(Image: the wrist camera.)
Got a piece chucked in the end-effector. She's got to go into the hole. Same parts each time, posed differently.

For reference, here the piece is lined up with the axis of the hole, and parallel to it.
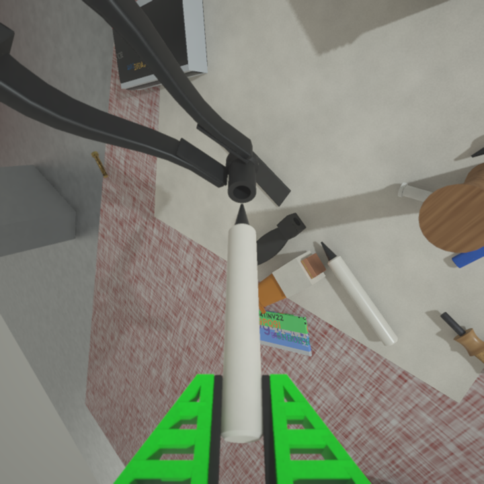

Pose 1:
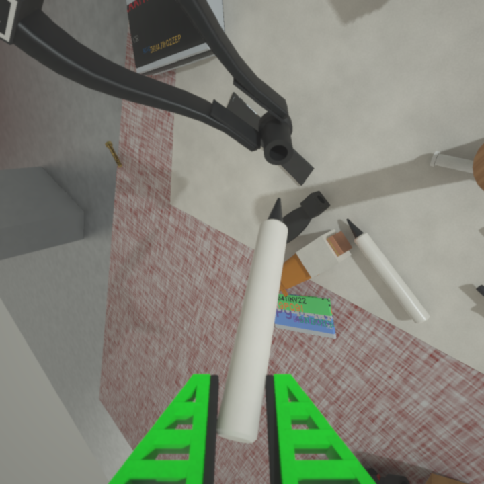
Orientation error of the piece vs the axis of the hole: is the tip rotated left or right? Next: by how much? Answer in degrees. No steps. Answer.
11.8° right
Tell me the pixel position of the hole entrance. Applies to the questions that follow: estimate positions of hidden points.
(278, 153)

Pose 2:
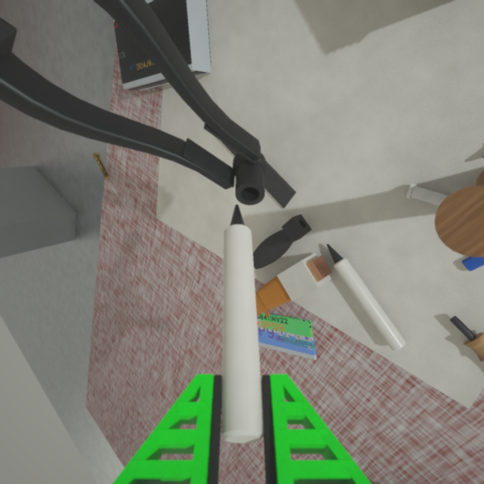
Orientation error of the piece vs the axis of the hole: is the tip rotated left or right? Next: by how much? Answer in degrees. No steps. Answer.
1.6° left
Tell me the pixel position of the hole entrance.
(250, 194)

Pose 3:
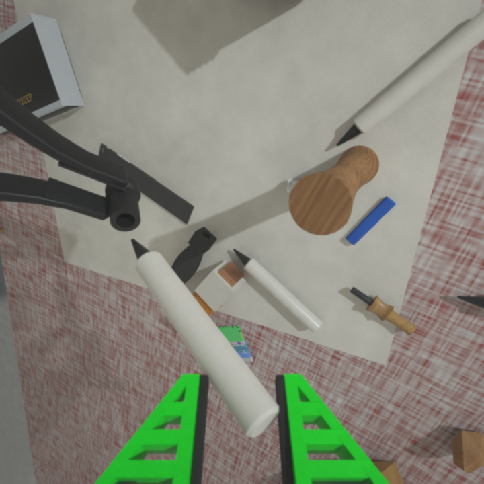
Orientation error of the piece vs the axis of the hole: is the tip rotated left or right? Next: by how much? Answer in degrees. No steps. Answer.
18.3° left
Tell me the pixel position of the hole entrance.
(125, 220)

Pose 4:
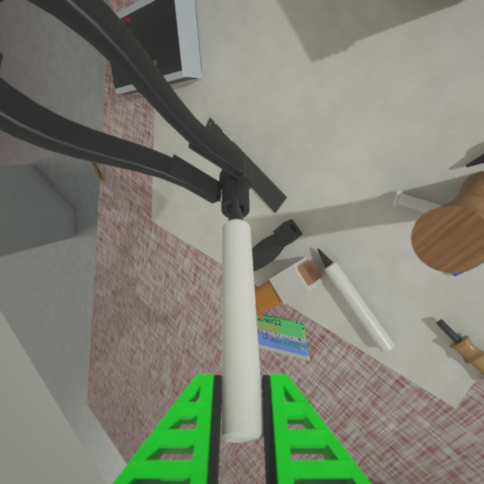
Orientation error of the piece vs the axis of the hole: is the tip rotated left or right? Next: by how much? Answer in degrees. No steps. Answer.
1.5° left
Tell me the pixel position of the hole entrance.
(235, 209)

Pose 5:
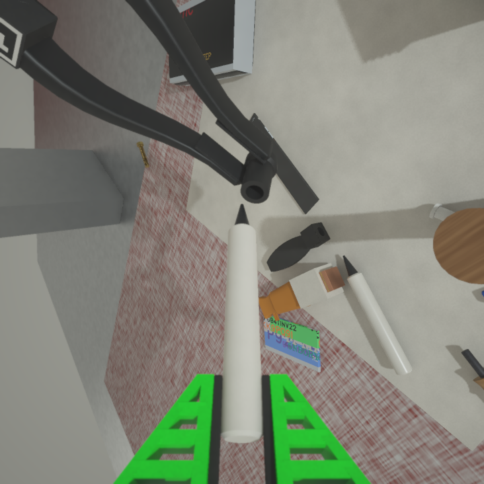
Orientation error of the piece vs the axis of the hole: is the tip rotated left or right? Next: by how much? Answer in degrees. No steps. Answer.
9.9° left
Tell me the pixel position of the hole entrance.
(254, 192)

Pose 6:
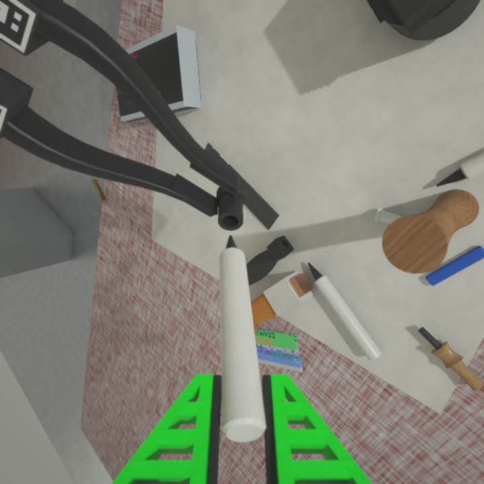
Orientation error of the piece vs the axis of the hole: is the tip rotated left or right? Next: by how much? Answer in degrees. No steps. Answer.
2.6° left
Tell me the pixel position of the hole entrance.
(230, 221)

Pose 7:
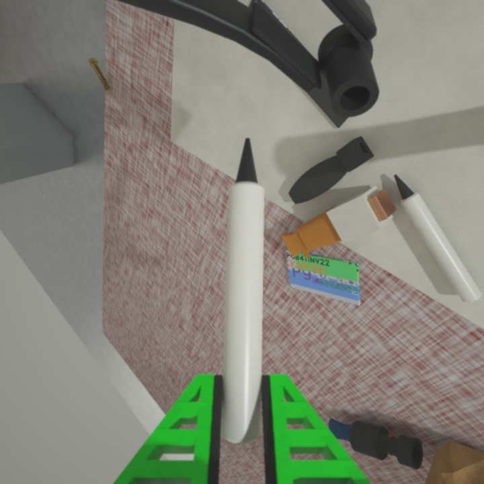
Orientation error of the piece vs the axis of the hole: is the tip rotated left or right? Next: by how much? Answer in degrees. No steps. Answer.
5.4° right
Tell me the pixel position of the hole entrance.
(354, 98)
